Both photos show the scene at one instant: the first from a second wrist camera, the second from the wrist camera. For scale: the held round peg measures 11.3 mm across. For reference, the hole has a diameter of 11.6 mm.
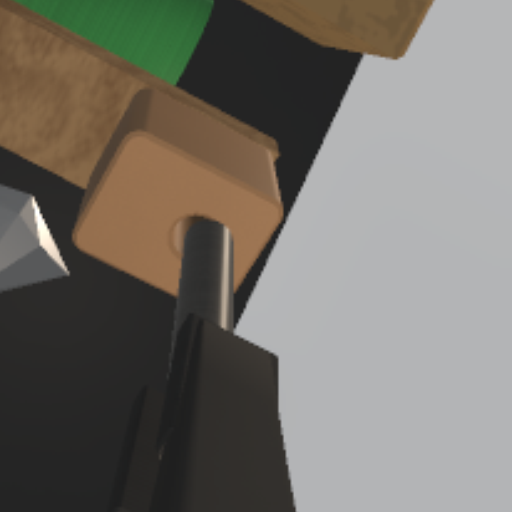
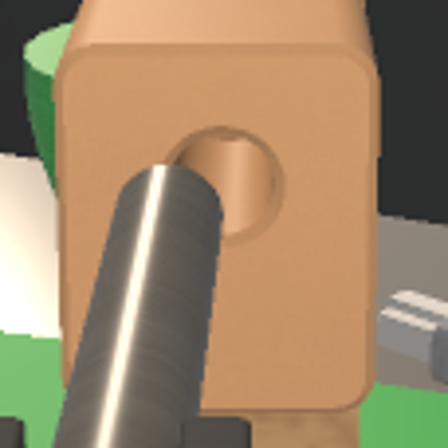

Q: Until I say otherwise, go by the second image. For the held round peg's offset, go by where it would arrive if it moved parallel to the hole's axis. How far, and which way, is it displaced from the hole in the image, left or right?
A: 5 mm left
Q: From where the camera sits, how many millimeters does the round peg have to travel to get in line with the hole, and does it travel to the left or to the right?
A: 5 mm, to the right
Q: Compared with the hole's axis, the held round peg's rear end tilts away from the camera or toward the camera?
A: away
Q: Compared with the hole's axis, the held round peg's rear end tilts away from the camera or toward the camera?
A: away
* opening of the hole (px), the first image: [196, 239]
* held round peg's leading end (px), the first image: [208, 242]
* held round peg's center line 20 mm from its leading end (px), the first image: [206, 280]
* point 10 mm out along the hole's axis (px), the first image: [195, 257]
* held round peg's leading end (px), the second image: [169, 215]
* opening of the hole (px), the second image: [221, 187]
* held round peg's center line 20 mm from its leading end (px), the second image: [153, 296]
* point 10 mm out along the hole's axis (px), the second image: [219, 218]
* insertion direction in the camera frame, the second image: [0.00, -0.24, 0.97]
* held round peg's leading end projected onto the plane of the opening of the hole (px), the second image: [173, 182]
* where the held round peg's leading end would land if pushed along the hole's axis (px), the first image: [208, 223]
